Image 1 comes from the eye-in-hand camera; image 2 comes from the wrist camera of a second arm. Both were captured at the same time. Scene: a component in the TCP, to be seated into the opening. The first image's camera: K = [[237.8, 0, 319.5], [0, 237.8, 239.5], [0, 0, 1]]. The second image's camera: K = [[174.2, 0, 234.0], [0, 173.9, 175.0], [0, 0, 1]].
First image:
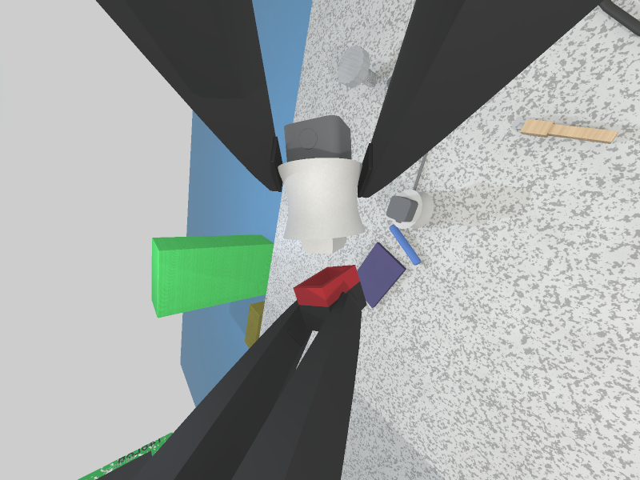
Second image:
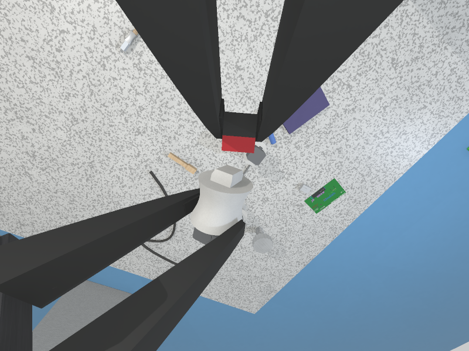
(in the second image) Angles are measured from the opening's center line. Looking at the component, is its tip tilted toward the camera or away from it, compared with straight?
toward
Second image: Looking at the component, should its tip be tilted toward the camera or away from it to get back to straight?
away
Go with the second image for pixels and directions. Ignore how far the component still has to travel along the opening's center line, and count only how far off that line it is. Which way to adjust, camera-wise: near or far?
Near.
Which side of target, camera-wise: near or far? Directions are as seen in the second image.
Far.
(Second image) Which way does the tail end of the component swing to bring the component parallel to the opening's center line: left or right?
right
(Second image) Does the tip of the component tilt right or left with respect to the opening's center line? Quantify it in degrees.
right, 9.7°
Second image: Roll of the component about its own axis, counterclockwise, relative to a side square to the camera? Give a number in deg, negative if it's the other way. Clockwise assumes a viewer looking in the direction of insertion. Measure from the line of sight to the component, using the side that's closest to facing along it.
+19.9
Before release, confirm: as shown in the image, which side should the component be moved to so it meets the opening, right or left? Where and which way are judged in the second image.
Right
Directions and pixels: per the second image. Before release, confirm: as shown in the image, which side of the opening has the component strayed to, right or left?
Left
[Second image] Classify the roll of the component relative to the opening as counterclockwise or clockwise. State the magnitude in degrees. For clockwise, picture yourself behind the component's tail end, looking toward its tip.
counterclockwise, 19.6°
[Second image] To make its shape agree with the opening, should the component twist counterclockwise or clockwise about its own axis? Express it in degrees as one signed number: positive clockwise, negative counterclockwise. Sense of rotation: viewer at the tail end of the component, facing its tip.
+19.6
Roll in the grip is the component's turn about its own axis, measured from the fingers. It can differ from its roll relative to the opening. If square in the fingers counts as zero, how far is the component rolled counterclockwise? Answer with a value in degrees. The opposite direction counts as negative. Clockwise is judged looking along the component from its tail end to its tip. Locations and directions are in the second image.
-21.8
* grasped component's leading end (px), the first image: (326, 250)
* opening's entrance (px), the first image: (324, 275)
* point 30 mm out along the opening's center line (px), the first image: (308, 221)
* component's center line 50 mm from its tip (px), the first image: (319, 149)
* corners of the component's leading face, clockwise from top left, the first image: (306, 253), (321, 246), (344, 246), (332, 253)
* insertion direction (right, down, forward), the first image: [0.29, 0.95, 0.12]
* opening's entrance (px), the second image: (237, 151)
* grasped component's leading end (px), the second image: (229, 169)
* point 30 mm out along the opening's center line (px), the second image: (234, 192)
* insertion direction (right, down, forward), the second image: [0.08, -0.99, -0.15]
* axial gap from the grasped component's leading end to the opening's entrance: 13.5 mm
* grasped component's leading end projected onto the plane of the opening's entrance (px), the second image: (231, 151)
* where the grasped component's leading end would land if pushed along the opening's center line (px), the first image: (333, 274)
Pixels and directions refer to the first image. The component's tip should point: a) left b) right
b
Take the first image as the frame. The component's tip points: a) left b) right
a
